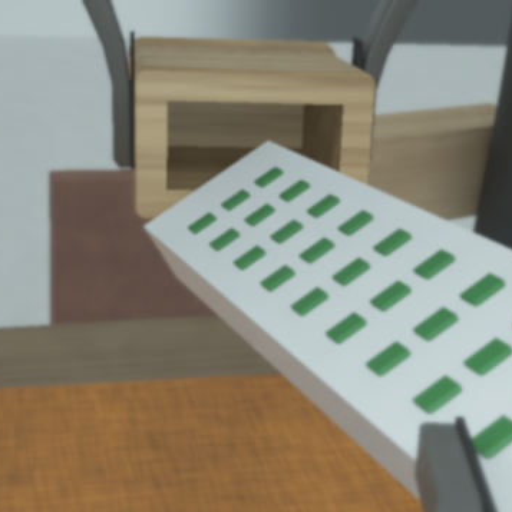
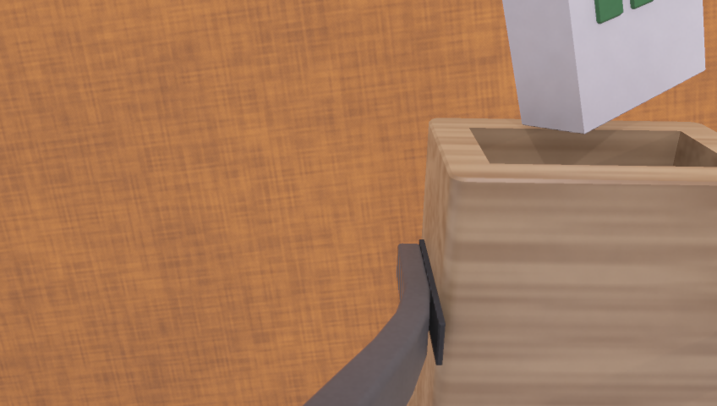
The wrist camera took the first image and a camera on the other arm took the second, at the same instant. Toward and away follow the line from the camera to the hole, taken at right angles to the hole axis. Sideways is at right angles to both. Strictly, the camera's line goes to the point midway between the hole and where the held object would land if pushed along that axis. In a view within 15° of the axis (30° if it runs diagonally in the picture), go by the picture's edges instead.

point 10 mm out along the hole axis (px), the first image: x=260, y=156
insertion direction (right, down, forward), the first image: [-0.12, -0.35, 0.93]
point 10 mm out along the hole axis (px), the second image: x=604, y=80

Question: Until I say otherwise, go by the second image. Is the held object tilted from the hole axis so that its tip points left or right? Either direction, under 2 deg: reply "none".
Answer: right

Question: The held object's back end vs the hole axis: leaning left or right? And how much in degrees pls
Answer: left, 14 deg
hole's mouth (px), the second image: x=593, y=145

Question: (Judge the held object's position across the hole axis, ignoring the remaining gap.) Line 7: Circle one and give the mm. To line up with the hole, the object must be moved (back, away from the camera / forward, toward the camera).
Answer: Forward, toward the camera, 13 mm

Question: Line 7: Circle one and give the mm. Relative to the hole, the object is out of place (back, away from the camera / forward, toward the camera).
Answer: Back, away from the camera, 13 mm

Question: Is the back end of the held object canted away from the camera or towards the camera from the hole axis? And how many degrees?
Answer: towards, 6 deg

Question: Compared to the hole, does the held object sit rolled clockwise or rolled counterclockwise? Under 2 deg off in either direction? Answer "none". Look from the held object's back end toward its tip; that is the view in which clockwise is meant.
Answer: counterclockwise
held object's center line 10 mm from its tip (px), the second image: x=608, y=38
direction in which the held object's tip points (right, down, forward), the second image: [0.25, 0.89, 0.38]
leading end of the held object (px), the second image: x=614, y=97
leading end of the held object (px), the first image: x=221, y=208
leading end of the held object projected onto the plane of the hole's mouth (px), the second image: x=609, y=125
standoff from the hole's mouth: 5 mm
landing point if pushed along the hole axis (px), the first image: x=219, y=203
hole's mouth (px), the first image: x=254, y=147

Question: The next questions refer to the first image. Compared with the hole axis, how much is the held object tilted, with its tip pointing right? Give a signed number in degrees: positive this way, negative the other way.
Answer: -15

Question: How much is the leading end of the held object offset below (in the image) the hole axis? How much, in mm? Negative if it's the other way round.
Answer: +11

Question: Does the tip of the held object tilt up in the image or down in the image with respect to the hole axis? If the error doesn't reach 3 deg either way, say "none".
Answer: none
